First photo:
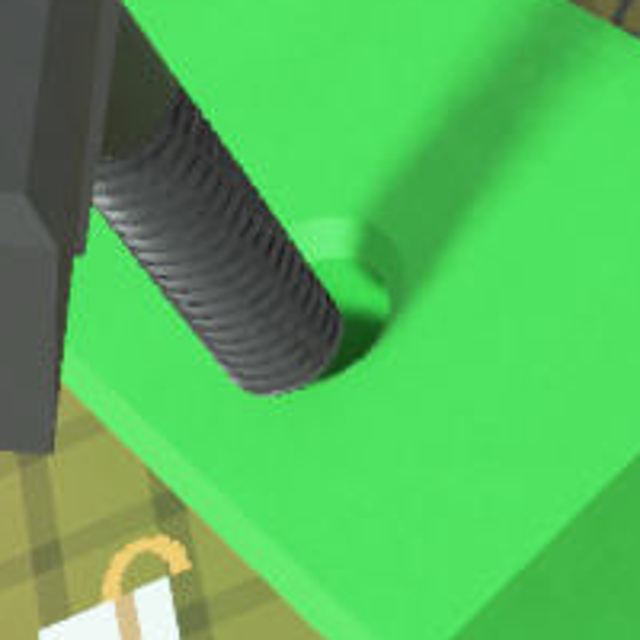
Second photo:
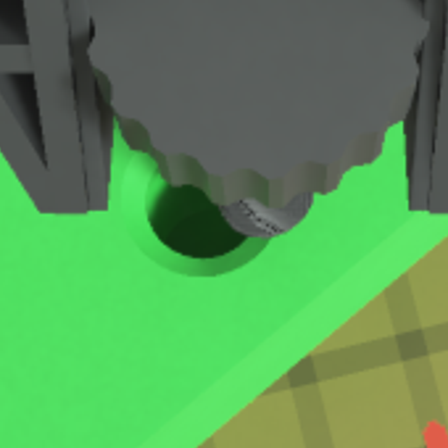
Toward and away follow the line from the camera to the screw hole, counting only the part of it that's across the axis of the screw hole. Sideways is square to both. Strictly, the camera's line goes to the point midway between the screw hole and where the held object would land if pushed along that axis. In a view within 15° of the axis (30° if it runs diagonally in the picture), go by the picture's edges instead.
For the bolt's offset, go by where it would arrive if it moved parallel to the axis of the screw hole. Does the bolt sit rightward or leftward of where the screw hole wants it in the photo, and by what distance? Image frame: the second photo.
Rightward, 5 mm
